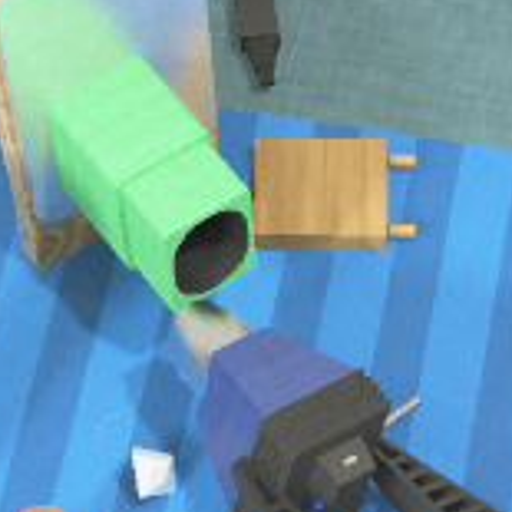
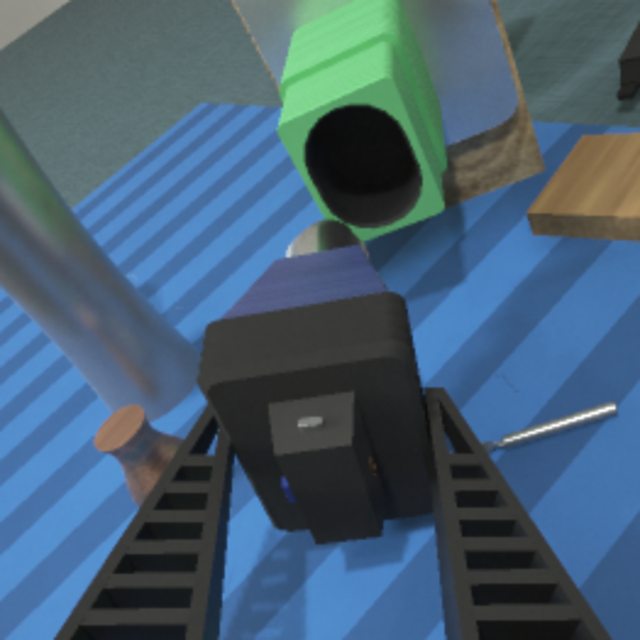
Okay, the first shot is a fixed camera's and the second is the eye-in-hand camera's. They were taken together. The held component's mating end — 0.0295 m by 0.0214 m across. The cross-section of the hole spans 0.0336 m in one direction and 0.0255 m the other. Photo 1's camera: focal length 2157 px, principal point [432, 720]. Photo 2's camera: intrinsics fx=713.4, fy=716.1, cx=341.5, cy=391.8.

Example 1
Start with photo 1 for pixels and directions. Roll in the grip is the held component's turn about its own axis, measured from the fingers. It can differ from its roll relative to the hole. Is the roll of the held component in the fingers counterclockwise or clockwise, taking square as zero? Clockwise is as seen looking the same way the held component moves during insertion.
Counterclockwise
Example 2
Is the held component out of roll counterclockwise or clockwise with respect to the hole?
Clockwise
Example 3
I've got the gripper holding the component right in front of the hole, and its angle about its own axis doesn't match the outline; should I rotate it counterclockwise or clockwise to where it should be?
Rotate it 14° counterclockwise.
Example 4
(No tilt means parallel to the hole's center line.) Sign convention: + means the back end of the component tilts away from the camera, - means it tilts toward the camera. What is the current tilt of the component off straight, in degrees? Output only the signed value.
+4
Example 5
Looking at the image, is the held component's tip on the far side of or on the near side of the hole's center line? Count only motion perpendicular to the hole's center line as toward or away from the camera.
Far side
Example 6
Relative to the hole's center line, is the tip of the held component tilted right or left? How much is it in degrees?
1° left
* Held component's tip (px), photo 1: [187, 321]
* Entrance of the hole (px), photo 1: [211, 253]
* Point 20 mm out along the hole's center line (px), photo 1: [248, 297]
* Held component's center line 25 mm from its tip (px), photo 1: [236, 379]
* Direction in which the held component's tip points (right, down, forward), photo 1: [-0.62, -0.74, 0.24]
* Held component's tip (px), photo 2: [330, 249]
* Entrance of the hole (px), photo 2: [363, 170]
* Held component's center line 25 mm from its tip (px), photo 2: [331, 311]
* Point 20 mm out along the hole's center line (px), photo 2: [361, 212]
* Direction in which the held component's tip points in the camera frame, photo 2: [-0.01, -0.75, 0.67]
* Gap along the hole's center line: 8.4 mm
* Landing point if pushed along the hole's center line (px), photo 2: [332, 231]
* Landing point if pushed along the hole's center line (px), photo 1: [172, 303]
